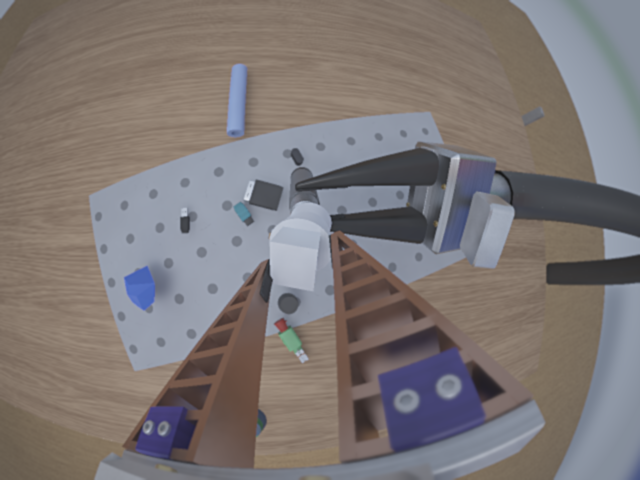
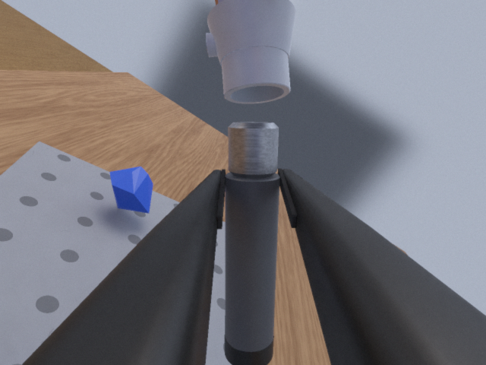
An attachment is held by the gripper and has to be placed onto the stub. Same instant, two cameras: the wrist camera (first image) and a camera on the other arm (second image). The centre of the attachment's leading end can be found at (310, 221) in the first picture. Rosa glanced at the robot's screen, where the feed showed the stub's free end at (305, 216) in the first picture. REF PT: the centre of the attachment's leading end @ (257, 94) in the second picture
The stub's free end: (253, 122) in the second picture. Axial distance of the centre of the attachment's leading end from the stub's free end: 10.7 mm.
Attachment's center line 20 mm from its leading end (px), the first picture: (304, 238)
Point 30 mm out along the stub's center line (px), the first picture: (307, 236)
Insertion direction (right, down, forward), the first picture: [-0.07, -0.48, 0.87]
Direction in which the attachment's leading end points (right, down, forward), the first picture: [0.17, -0.55, 0.82]
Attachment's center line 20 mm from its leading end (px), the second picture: (253, 44)
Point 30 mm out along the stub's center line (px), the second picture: (255, 43)
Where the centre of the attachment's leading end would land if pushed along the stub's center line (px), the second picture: (256, 122)
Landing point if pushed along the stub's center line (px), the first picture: (309, 215)

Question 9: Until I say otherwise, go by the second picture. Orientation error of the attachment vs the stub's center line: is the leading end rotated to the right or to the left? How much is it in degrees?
6° right

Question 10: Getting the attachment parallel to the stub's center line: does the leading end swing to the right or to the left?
Left

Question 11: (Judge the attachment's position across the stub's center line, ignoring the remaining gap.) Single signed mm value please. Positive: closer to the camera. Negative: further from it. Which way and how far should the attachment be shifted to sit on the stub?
-2.9

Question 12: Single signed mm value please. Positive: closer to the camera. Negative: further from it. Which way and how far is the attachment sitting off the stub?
2.9

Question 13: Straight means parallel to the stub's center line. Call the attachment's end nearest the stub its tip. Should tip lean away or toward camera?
away

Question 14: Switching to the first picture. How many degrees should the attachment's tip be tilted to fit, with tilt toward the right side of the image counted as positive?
-14°

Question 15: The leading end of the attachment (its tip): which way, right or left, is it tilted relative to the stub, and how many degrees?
Right, 14°
